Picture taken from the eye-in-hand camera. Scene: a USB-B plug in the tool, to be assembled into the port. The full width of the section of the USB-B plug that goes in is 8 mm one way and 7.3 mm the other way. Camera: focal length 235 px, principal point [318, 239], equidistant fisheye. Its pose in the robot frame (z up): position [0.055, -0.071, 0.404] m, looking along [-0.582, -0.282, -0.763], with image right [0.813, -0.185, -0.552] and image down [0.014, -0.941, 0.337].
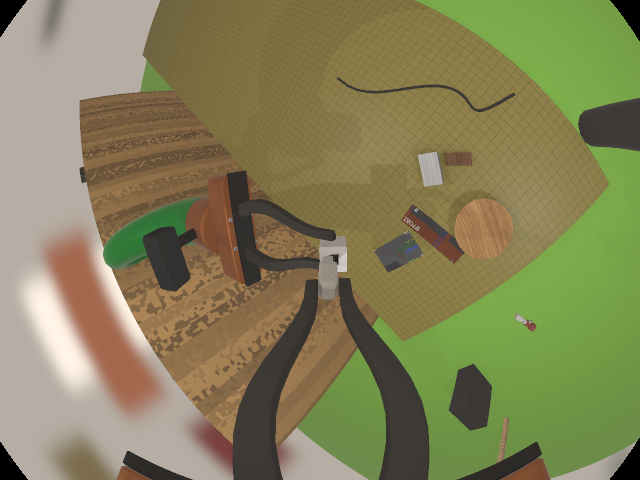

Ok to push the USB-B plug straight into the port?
No. Swing the USB-B plug's rear end 3 degrees to the left and 5 degrees nearer to the camera, pivoting on its tip. Twist it 7 degrees anticlockwise, as seen from its rear end. Shift the USB-B plug 4 mm to the right. Then slide it straight in.
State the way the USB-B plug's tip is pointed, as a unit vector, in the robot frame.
[-0.52, 0.14, -0.84]
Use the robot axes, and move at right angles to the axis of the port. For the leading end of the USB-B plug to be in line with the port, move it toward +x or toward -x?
+x
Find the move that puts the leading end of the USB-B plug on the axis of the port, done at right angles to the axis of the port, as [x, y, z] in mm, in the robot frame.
[3.8, -0.7, -2.2]
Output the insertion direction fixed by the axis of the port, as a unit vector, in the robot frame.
[-0.50, 0.05, -0.87]
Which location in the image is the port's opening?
[333, 259]
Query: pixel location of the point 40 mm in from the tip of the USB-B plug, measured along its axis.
[328, 293]
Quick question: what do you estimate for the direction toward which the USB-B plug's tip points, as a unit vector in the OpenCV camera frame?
[0.02, -0.43, 0.90]
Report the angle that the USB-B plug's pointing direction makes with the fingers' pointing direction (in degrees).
0 degrees
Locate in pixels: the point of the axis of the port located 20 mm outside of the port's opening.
[333, 272]
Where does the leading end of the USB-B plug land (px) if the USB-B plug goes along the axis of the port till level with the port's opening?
[327, 259]
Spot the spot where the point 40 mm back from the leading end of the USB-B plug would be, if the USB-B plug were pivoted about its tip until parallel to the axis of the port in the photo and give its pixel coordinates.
[325, 288]
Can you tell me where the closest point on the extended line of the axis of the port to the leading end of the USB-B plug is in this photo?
[333, 260]
